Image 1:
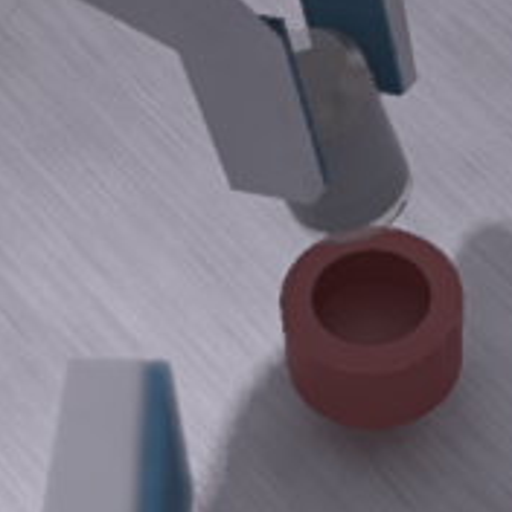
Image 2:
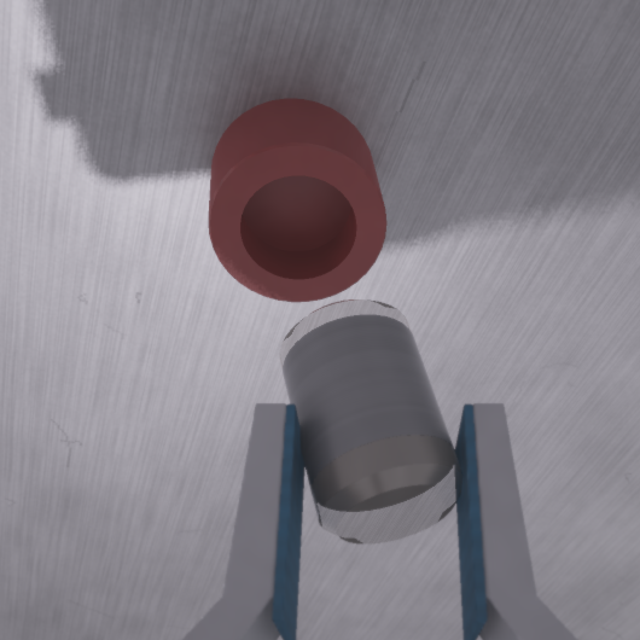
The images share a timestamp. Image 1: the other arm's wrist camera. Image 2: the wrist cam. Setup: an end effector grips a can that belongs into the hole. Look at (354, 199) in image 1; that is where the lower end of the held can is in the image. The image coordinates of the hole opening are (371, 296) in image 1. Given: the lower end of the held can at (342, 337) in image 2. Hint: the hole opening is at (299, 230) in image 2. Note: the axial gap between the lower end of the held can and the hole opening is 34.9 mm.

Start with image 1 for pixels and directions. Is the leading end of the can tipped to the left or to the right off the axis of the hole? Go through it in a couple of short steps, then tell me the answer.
Leading end at (354, 199)
20 mm back along its center line: (318, 124)
If it were straight, that would be at (349, 119)
The difference has a component of 30.9 px to the left
At about 6.23 px/mm, that's 30.9 / 6.23 = 5.0 mm
Its back end leans asin(5.0 / 20) = 14° that way, so its leading end points to the right
Answer: right
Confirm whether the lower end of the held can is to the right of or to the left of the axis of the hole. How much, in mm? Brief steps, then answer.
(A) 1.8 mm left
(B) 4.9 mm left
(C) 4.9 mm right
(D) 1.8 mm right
Leading end at (354, 199), hole at (371, 296)
Gap along the axis ≈ 34.9 mm
Pushed straight in, it lands at (362, 319)
Its miss has a component of 9.8 px to the left
Scale that way ≈ 5.36 px/mm
Offset = 9.8 / 5.36 = 1.8 mm
Answer: A
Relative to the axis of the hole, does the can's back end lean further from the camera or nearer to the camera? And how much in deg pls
0 deg
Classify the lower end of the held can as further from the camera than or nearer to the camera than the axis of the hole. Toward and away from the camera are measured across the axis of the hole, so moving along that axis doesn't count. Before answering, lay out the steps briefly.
Image 1: leading end at (354, 199), hole at (371, 296)
Image 2: leading end at (342, 337), hole at (299, 230)
Let g be the gap along the axis, d the offset away from image 1's camera, and s the offset to the right in image 1
s ≈ -1.8 mm
In image 1 it looks 16.7 mm out along the axis: 0.6 g + 0.8 d = 16.7
In image 2 it looks 5.3 mm across the axis (right is positive): -0.85 d - 0.53 s = 5.3
Solving: g = 34.7 mm, d = -5.1 mm
Answer: nearer
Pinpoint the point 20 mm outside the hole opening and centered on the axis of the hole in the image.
(367, 230)
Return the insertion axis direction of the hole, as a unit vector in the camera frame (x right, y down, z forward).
[0.04, 0.52, 0.85]
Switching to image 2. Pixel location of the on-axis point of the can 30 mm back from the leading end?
(391, 498)
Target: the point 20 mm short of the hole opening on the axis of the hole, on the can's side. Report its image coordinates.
(305, 291)
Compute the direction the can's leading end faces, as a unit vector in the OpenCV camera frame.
[-0.25, -0.84, 0.48]
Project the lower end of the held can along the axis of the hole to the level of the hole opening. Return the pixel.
(326, 223)
